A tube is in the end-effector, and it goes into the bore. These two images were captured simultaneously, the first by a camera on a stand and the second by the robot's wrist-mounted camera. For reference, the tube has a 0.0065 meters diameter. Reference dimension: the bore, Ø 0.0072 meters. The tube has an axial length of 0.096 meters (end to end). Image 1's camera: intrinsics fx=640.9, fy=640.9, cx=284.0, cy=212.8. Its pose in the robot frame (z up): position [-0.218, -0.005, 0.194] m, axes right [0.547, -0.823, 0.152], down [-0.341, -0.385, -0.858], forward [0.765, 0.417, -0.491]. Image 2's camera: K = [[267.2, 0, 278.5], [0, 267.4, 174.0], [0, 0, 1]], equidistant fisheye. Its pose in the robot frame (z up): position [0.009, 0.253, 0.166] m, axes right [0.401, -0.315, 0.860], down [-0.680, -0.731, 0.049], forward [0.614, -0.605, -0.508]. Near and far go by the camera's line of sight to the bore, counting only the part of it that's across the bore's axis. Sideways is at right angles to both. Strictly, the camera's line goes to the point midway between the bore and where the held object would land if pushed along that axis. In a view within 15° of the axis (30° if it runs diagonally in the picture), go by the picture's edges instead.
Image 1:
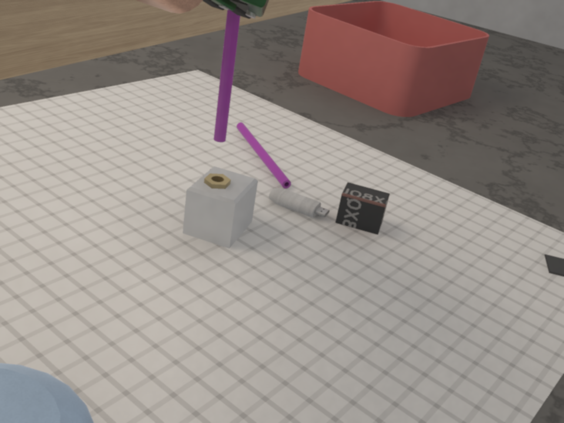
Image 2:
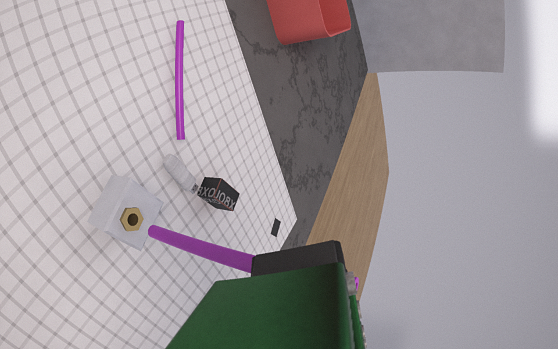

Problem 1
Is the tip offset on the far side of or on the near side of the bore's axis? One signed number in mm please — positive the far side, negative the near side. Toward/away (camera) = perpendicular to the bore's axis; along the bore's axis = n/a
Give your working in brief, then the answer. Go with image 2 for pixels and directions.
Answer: Image 2: tip at [153, 231], bore at [132, 219]
Image 1: tip at [219, 139], bore at [217, 179]
Let g be the gap along the axis, d the offset away from image 2's camera, and s the offset downward in image 2
s ≈ 1.9 mm
In image 2 it looks 11.4 mm out along the axis: 0.5 g + 0.86 d - 0.01 s = 11.4
In image 1 it looks 20.9 mm out along the axis: 0.89 g - 0.1 d - 0.45 s = 20.9
Solving: g = 24.3 mm, d = -0.9 mm
=> -0.9
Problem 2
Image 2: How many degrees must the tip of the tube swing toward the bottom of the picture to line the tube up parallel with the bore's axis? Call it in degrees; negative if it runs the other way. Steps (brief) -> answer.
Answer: Tip at [153, 231]
50 mm back along its center line: [229, 257]
If it were straight, that would be at [229, 257]
The difference has a component of 0.0 px toward the bottom of the picture
At about 2.71 px/mm, that's 0.0 / 2.71 = 0.0 mm
Its rear end leans asin(0.0 / 50) = 0° that way
=> 0
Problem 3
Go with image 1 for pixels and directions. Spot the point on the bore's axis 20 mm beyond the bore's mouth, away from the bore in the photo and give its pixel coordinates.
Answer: [221, 146]
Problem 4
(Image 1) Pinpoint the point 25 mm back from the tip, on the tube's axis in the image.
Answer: [224, 95]
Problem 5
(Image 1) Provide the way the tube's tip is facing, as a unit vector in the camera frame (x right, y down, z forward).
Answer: [-0.15, 0.86, 0.49]
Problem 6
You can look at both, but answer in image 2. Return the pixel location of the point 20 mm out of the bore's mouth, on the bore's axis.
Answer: [151, 226]
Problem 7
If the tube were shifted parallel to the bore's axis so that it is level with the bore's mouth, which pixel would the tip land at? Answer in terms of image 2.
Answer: [130, 222]
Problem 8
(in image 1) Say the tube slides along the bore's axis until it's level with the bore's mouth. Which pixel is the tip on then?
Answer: [215, 180]
